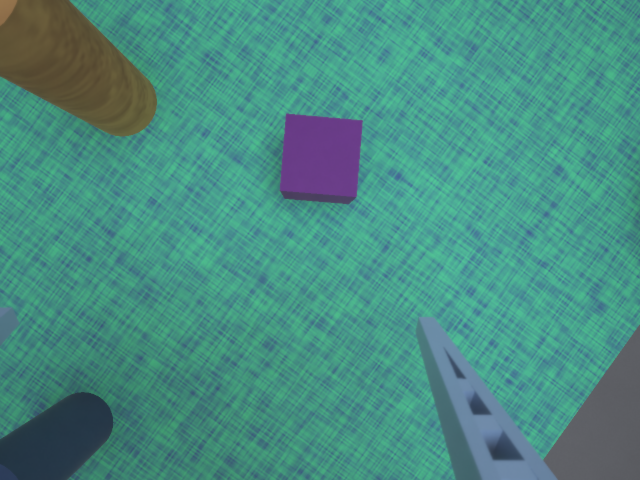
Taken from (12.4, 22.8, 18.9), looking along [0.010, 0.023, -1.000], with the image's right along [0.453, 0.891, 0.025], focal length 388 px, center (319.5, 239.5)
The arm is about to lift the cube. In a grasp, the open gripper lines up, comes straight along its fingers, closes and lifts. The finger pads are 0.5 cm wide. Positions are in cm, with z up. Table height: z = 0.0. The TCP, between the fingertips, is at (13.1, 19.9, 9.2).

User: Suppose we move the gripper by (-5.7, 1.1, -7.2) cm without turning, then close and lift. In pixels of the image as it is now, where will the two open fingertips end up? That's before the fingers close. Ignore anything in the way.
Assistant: (104, 153) and (333, 161)

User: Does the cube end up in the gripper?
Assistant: No
